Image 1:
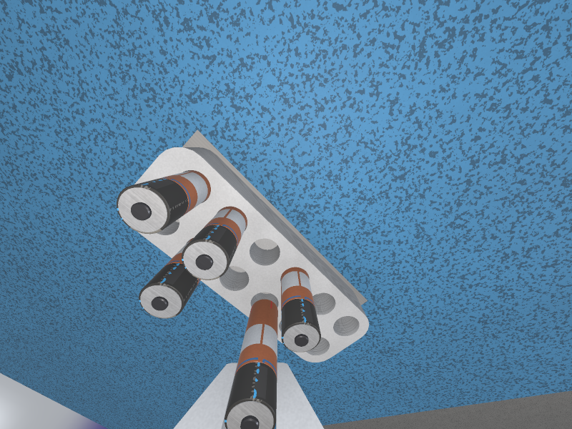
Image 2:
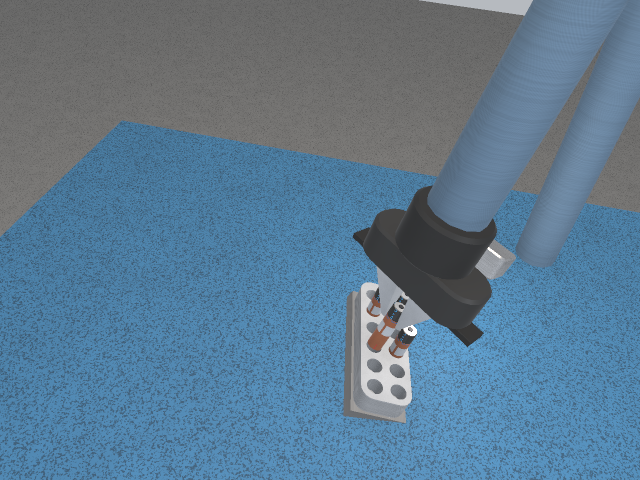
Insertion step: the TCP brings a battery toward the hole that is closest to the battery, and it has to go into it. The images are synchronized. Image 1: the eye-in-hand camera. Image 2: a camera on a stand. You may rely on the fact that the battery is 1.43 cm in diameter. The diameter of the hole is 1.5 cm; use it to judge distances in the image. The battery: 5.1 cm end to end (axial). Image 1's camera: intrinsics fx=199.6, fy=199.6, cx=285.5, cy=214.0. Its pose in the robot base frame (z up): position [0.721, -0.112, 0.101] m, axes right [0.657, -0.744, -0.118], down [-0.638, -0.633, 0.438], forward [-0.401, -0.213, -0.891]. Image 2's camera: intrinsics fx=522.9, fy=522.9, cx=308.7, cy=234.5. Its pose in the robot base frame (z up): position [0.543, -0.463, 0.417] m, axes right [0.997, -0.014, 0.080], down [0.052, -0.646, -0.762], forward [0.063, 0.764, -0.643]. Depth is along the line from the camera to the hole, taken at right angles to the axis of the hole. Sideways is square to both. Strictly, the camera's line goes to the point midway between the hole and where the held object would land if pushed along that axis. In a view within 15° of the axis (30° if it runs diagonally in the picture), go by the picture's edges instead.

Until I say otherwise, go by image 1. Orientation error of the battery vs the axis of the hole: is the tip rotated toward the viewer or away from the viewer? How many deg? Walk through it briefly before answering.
If it were straight, the battery would be seen about 44° from end-on
It's seen about 33° from end-on
Its tail end leans 44 - 33 = 11° toward the viewer, so its tip points away from the viewer
Answer: away, 11°
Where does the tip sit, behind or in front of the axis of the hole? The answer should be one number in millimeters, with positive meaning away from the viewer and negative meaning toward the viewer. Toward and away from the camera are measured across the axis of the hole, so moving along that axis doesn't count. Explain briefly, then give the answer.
Image 1: tip at [264, 311], hole at [264, 303]
Image 2: tip at [374, 344], hole at [374, 346]
Let g be the gap along the axis, d the offset away from image 1's camera, and s the offset to the right in image 1
s ≈ 0.3 mm
In image 1 it looks 3.8 mm out along the axis: 0.68 g + 0.74 d = 3.8
In image 2 it looks 1.2 mm out along the axis: 0.68 g - 0.66 d - 0.31 s = 1.2
Solving: g = 3.6 mm, d = 1.8 mm
Answer: 1.8
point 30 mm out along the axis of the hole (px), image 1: [259, 359]
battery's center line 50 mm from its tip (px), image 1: [250, 422]
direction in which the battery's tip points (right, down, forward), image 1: [-0.03, -0.13, 0.99]
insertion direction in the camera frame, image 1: [-0.03, -0.32, 0.95]
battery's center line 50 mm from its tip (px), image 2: [400, 307]
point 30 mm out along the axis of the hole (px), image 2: [385, 326]
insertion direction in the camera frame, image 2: [-0.27, 0.73, 0.63]
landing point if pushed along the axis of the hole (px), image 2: [372, 347]
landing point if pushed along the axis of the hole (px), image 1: [264, 306]
